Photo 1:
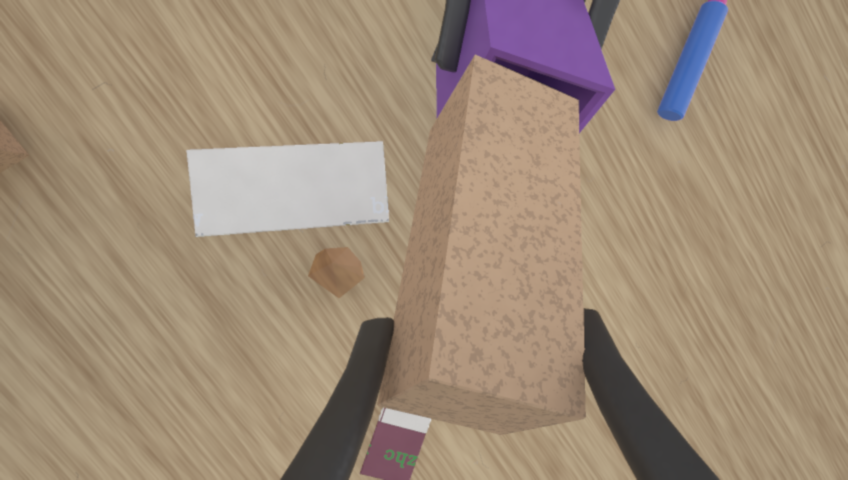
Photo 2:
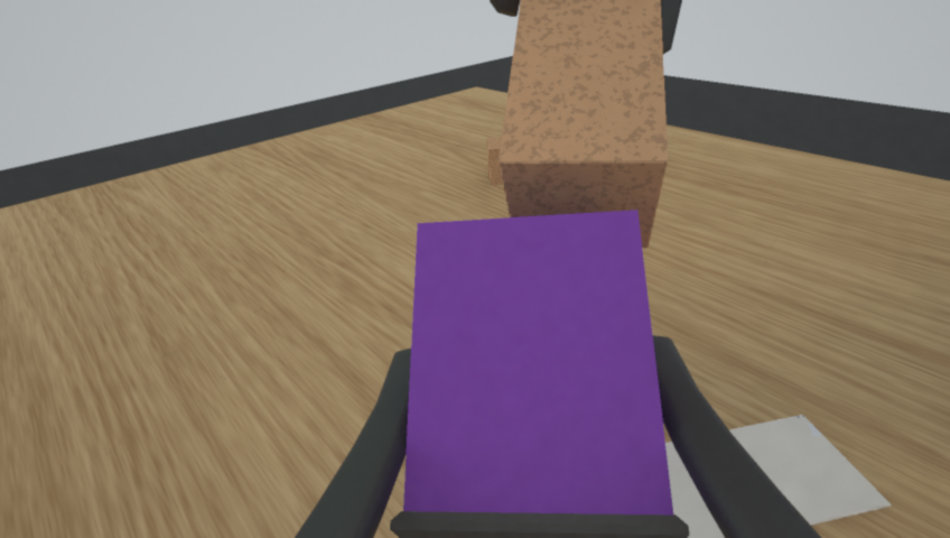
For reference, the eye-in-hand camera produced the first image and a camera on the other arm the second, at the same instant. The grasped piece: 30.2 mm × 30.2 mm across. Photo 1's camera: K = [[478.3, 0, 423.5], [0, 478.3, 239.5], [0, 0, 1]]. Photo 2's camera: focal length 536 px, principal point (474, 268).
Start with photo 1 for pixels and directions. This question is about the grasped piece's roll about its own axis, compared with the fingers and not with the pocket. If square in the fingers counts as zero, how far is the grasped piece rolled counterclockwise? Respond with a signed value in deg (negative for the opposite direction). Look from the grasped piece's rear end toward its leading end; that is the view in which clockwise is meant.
-28

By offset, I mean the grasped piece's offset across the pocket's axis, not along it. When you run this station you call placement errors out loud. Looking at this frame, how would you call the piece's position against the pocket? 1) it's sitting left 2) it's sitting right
1

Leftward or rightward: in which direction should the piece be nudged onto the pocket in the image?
Rightward

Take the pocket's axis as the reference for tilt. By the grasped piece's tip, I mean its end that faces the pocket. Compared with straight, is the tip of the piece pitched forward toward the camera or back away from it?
The tip is pitched forward toward the camera.

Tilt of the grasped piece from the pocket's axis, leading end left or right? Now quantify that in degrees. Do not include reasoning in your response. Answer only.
9 degrees right

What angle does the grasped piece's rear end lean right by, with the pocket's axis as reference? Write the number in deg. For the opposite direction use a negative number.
-9

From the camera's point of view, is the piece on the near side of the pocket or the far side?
The near side.

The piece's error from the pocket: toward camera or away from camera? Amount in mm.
Toward camera, 10.9 mm.

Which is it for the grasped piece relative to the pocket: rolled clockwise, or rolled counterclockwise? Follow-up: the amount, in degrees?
2 degrees clockwise
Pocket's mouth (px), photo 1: (520, 121)
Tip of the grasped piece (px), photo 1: (499, 115)
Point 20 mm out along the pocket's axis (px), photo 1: (528, 169)
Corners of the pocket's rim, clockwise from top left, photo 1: (496, 61), (597, 95), (539, 169), (451, 145)
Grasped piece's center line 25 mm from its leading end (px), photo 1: (492, 186)
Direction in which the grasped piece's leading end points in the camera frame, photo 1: [0.15, -0.85, 0.51]
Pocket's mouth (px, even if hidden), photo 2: (529, 258)
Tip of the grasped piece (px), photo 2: (580, 209)
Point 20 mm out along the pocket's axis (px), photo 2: (526, 177)
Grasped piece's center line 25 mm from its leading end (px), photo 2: (584, 118)
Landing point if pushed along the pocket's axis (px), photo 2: (582, 244)
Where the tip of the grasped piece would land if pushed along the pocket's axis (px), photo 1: (496, 97)
